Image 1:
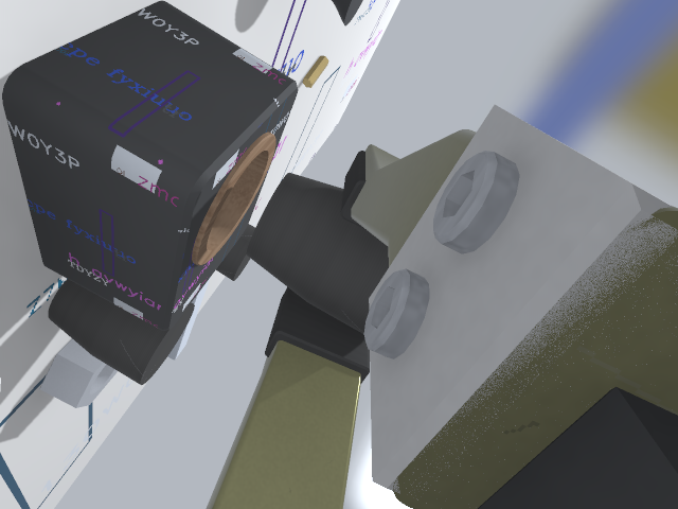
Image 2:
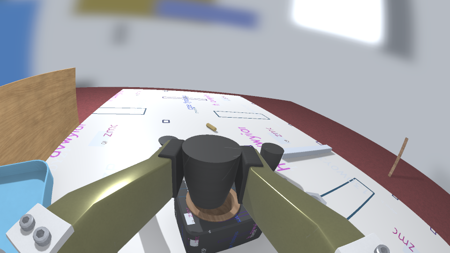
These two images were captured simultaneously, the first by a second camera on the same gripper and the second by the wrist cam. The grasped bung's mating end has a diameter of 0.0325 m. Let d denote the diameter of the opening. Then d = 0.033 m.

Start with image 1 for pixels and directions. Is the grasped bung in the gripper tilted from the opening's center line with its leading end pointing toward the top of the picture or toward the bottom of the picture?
Down

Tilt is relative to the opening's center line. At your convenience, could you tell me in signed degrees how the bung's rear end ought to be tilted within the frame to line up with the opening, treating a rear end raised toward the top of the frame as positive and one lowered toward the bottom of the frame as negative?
-3°

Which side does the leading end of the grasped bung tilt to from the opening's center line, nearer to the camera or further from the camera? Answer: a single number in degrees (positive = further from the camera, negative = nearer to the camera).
0

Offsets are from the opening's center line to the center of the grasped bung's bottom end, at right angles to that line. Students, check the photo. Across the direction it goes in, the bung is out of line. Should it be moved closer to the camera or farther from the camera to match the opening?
Farther

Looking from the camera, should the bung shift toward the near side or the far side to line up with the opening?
Far side
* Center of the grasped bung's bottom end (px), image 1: [268, 214]
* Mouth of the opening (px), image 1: [238, 201]
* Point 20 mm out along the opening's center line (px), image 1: [299, 237]
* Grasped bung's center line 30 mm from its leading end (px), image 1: [367, 265]
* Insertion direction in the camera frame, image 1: [-0.86, -0.50, -0.08]
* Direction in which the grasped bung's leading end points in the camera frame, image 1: [-0.89, -0.46, -0.08]
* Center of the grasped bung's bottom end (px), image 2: [207, 196]
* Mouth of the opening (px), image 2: [213, 199]
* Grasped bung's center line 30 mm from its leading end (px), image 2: [210, 160]
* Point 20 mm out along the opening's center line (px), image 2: [216, 180]
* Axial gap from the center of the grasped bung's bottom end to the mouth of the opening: 10 mm
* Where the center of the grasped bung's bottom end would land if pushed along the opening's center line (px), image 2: [206, 205]
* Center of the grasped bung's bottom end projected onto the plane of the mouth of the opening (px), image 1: [235, 195]
